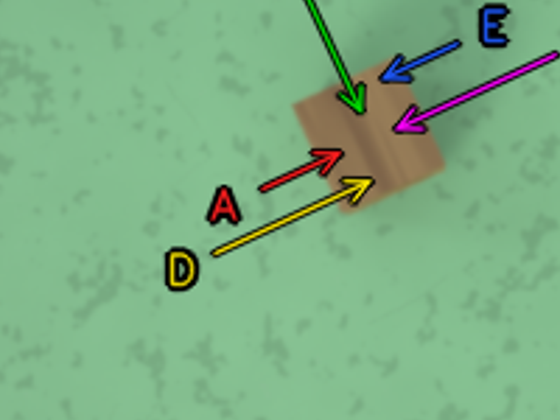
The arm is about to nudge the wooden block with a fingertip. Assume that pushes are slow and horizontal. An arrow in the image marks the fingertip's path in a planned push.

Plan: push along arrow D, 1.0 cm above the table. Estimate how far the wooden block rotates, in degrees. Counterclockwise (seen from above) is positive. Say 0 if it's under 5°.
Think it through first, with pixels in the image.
The push goes from [214, 253] to [368, 181].
In the image, it goes mostly right.
The center of mass is at [372, 139].
The push's line passes below the center of mass.
Pushing right, below the center of mass, turns it counterclockwise.
Answer: 29
